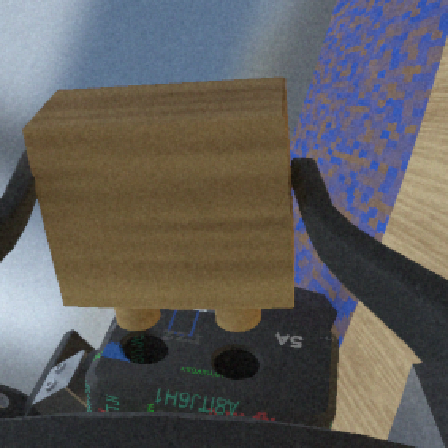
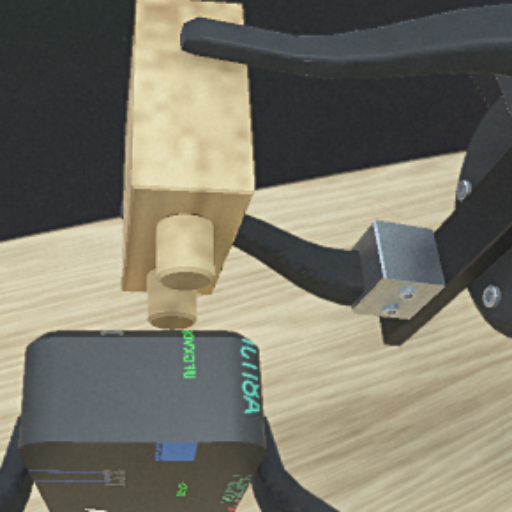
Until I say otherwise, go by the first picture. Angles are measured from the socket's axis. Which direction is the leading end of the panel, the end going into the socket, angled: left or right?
right
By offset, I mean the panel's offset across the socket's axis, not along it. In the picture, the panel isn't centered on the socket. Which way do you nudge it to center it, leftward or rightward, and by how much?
Rightward, 0.9 mm
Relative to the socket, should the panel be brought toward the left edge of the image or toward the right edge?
It should be brought toward the right edge.
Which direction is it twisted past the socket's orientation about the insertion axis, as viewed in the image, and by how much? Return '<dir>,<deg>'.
counterclockwise,4
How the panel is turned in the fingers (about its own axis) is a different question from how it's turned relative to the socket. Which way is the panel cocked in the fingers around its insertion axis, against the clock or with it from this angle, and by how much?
With the clock, 9°
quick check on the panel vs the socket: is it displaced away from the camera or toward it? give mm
toward the camera, 4.5 mm
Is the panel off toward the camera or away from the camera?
toward the camera
